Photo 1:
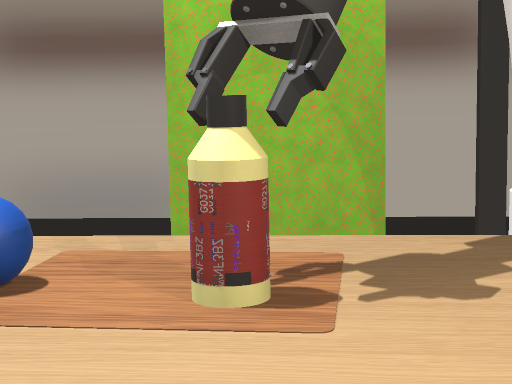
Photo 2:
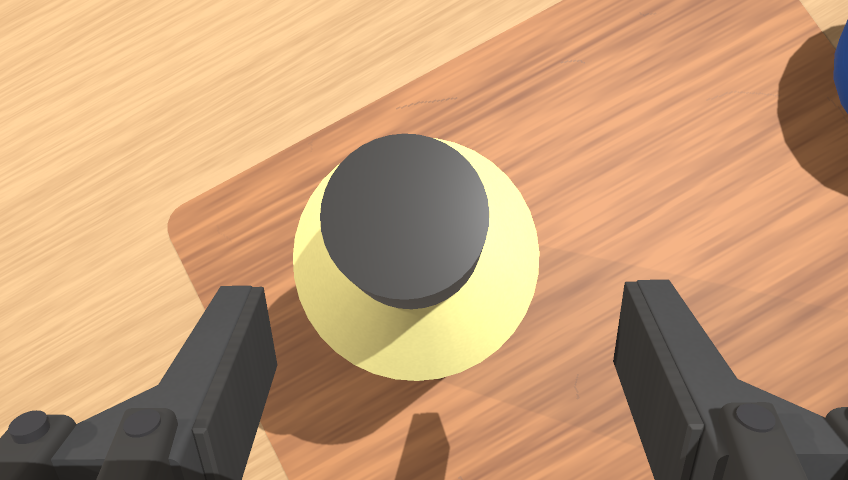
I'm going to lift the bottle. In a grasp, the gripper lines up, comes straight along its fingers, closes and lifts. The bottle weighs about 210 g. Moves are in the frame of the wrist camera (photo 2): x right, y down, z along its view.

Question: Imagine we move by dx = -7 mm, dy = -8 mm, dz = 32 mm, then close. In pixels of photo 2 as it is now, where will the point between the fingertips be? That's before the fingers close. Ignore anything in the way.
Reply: [407, 272]

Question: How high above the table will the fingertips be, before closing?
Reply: 98 mm

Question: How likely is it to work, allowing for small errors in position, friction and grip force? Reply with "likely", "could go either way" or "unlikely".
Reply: likely

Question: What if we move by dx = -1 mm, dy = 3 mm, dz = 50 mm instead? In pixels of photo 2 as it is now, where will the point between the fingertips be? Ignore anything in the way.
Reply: [435, 310]

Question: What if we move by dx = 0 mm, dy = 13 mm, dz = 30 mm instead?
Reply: [439, 364]
